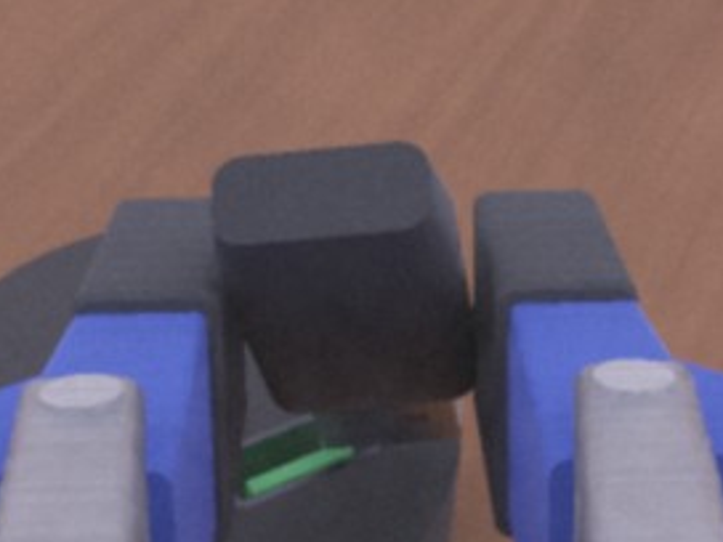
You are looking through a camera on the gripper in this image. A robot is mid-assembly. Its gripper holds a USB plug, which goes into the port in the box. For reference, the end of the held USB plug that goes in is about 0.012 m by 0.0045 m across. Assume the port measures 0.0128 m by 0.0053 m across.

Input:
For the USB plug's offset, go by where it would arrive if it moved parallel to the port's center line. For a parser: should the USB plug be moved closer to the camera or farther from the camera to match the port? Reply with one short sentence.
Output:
It should be moved closer to the camera.
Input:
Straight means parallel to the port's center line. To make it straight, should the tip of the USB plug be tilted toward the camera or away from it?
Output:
The tip should be tilted 18° toward the camera.
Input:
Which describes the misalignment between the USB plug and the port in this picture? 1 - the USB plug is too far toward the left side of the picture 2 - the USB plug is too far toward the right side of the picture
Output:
2
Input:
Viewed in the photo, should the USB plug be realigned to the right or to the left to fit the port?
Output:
Left
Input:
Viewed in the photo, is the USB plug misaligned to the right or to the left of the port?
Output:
Right
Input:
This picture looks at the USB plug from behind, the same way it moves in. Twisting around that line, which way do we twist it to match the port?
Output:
Counterclockwise.
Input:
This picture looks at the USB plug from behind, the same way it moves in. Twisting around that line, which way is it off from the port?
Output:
Clockwise.
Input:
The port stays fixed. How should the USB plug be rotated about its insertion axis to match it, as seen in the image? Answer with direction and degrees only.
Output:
counterclockwise 28 degrees
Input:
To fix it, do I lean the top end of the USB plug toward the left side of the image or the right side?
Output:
Right side
